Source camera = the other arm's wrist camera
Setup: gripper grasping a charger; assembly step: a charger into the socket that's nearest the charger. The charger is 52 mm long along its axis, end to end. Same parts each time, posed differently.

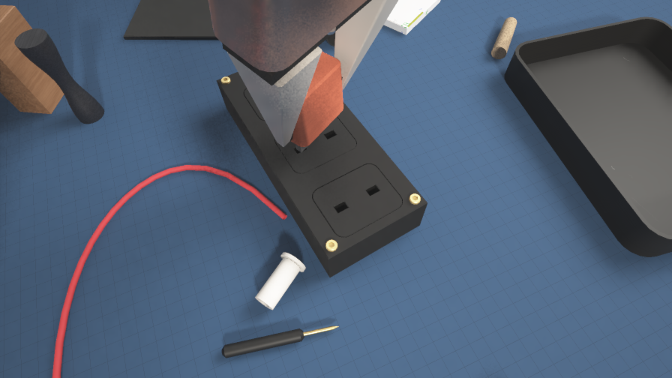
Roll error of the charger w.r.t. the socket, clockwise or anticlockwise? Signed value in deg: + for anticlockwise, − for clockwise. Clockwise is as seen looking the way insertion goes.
22
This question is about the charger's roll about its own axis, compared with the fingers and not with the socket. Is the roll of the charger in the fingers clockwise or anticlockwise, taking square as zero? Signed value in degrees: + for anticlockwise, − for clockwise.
0
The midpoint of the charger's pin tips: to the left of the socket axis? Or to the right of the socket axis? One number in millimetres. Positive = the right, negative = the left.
-1
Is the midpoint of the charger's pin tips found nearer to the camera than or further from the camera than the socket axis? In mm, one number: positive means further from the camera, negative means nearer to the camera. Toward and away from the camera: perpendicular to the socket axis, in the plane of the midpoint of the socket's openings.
-2
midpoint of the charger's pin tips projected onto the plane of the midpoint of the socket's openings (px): (314, 143)
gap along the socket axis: 7 mm

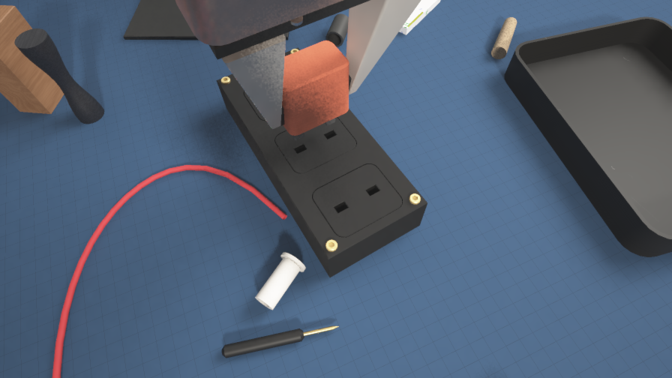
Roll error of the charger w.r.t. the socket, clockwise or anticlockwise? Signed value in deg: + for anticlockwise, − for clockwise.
0
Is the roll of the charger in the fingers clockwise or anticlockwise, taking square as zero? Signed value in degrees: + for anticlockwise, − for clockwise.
0
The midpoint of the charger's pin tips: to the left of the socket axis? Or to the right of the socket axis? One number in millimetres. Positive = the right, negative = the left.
0
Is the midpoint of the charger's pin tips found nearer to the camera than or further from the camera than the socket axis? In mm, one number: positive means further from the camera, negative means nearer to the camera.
0
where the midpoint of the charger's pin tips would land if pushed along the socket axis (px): (315, 141)
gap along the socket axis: 12 mm

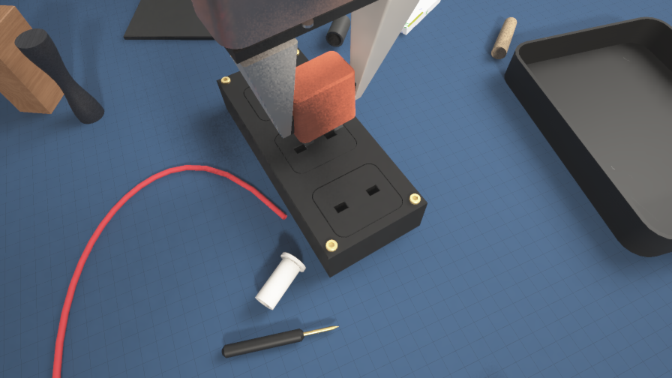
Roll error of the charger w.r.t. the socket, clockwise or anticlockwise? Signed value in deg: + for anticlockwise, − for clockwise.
2
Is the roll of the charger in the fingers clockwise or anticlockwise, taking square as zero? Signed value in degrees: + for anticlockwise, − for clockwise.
-2
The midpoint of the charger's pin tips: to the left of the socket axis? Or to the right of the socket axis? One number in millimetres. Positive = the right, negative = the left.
5
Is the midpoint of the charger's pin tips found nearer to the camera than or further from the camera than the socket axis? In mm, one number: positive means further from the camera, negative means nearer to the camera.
2
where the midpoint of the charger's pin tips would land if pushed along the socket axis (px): (323, 137)
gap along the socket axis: 3 mm

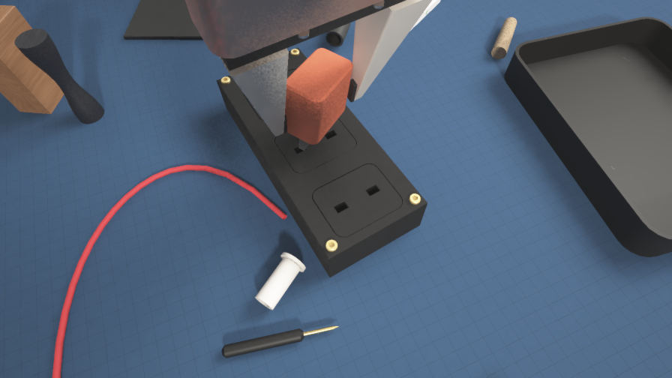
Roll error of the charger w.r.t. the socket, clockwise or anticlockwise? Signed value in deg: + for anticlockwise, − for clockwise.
30
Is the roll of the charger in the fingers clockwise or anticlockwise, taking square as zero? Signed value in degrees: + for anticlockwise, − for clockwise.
29
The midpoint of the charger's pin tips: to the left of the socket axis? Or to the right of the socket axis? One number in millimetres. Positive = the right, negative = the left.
-1
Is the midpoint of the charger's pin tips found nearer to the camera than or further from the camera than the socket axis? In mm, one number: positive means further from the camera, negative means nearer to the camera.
2
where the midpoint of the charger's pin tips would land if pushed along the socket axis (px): (313, 138)
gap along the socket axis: 3 mm

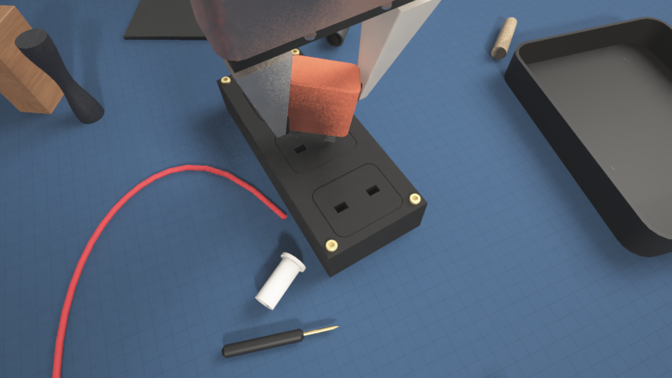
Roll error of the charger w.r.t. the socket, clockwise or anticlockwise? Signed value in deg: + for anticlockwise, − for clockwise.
-32
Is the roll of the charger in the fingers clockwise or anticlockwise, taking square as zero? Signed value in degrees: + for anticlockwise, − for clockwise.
-32
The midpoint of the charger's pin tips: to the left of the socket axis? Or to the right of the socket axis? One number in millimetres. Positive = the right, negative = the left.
-2
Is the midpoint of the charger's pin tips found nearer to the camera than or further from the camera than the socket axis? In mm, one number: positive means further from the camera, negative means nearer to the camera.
-1
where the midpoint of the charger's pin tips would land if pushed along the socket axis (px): (312, 142)
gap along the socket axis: 5 mm

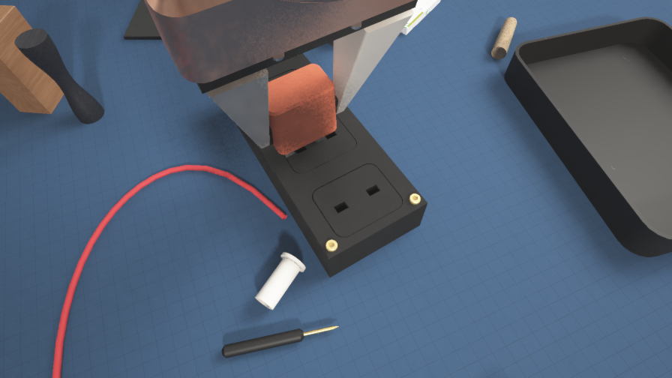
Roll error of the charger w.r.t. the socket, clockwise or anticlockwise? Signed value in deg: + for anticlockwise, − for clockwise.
0
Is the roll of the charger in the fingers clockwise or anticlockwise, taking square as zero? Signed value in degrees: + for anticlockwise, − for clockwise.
0
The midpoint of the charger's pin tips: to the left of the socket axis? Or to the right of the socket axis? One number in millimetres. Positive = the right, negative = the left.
-7
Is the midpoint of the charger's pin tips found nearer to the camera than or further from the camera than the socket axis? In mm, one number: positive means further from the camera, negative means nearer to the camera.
-3
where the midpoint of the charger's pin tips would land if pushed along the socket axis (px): (304, 146)
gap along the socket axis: 0 mm

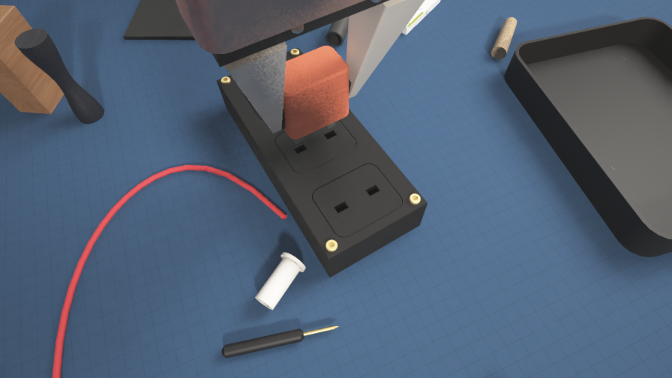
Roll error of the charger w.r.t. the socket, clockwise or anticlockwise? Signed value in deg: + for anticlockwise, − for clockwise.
0
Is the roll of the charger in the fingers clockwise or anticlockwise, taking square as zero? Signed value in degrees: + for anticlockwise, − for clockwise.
0
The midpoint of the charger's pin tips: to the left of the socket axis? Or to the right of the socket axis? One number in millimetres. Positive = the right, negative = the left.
0
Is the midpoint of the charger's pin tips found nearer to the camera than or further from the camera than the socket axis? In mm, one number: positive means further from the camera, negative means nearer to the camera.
0
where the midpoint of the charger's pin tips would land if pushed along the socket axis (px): (315, 141)
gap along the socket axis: 8 mm

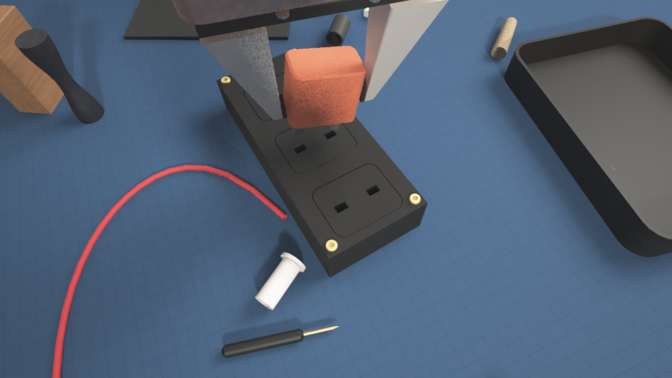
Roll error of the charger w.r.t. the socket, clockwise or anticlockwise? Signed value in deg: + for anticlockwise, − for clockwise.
-13
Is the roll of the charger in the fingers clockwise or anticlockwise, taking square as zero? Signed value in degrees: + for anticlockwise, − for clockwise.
3
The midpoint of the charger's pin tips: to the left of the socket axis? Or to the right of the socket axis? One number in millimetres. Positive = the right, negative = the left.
1
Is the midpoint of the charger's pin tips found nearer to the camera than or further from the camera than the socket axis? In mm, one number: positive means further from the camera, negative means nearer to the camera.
-2
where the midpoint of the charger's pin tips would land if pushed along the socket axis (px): (316, 143)
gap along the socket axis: 13 mm
